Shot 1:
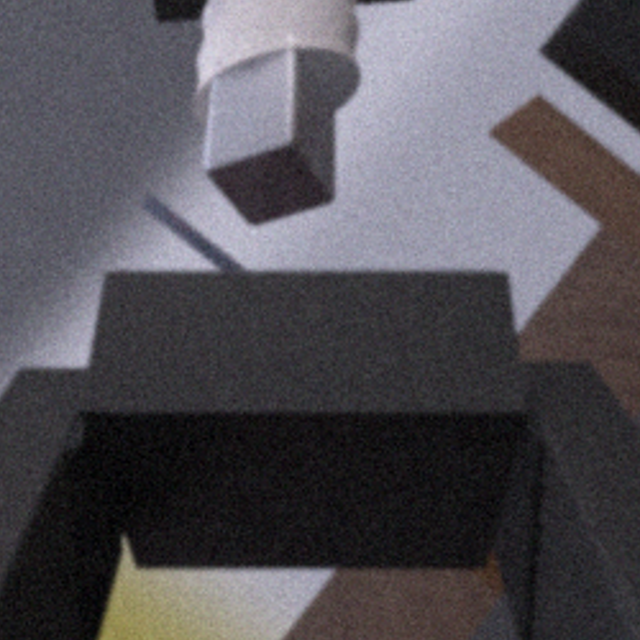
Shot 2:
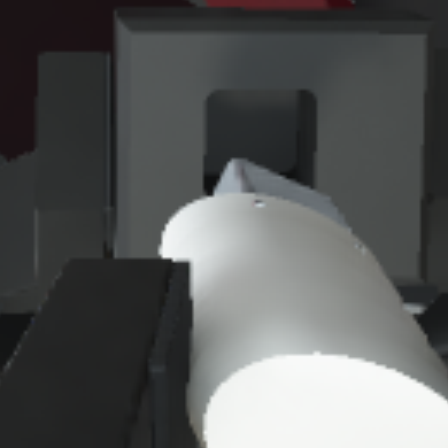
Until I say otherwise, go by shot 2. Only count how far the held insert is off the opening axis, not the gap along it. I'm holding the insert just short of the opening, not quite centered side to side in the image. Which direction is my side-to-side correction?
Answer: Rightward.
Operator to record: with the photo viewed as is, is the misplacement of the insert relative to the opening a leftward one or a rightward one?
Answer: Leftward
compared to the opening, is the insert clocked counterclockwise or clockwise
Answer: clockwise
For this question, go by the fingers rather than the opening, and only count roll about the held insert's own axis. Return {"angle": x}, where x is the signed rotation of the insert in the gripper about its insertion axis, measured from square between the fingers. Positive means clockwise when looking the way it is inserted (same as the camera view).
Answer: {"angle": 27}
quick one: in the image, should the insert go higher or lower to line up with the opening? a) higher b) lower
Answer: a
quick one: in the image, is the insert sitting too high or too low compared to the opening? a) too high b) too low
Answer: b
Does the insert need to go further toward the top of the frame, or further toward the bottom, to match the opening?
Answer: Further toward the top
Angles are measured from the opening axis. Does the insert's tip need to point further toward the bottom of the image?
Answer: Yes
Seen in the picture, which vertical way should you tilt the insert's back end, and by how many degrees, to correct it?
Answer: Up, 2°
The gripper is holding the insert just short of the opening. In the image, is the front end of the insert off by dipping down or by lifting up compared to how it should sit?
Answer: up
